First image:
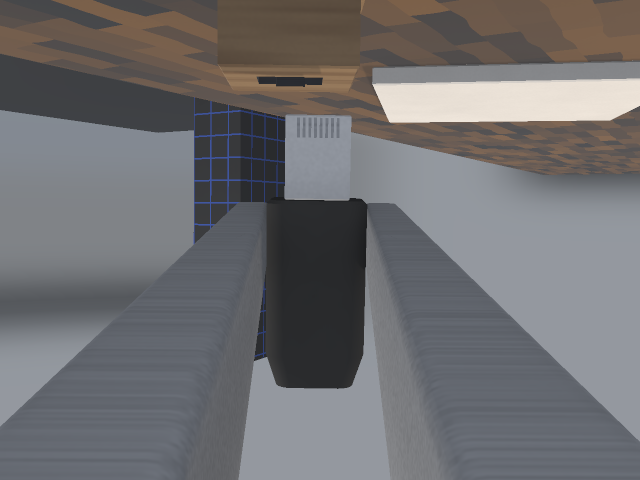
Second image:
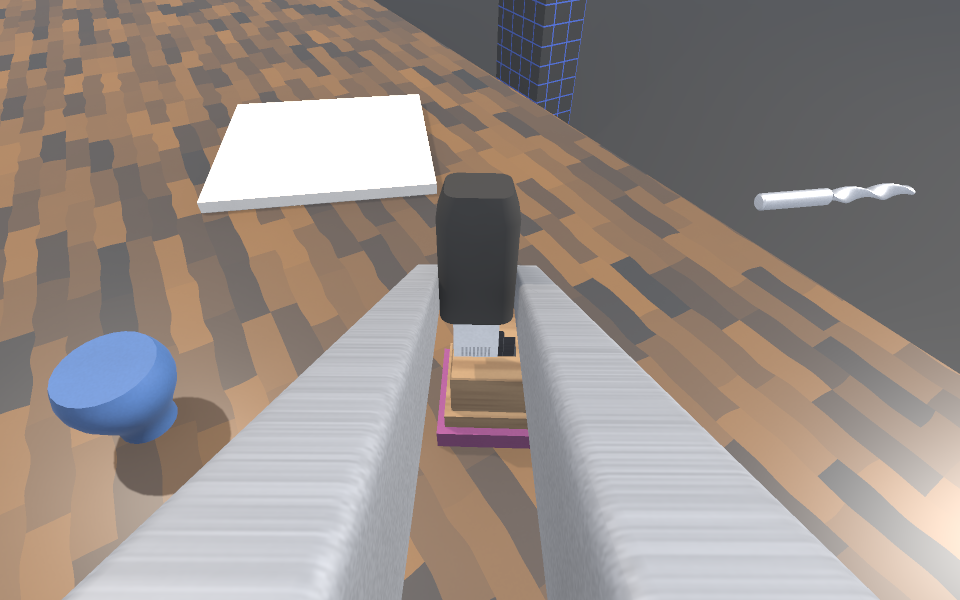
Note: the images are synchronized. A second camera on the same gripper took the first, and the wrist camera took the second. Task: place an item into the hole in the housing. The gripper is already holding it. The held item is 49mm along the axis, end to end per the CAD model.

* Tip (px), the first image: (318, 116)
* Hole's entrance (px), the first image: (290, 80)
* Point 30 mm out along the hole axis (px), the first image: (288, 237)
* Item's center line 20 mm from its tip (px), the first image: (316, 226)
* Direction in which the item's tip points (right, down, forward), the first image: [0.02, -0.99, -0.12]
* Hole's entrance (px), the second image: (494, 346)
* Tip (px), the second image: (475, 348)
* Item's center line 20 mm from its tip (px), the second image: (476, 292)
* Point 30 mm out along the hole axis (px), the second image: (498, 269)
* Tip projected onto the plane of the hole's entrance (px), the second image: (475, 365)
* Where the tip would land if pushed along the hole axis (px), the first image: (318, 73)

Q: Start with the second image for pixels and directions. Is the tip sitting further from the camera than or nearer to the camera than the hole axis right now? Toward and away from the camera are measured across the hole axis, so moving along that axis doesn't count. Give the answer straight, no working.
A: Nearer

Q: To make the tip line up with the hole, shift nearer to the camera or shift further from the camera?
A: Further

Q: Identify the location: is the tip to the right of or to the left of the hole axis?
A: Left

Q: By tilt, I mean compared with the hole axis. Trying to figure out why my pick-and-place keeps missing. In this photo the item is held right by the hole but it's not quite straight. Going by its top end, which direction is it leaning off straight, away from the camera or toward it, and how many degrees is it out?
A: Away from the camera, 4.0°

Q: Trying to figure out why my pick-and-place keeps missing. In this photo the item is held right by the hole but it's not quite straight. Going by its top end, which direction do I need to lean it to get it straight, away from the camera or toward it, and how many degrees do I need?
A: Toward the camera, 4.0°

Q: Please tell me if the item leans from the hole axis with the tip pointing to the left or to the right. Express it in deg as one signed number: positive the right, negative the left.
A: -0.2

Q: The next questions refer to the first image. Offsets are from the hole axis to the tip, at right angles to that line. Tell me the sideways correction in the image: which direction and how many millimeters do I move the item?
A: Left, 5.3 mm

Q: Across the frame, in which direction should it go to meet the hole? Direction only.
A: left
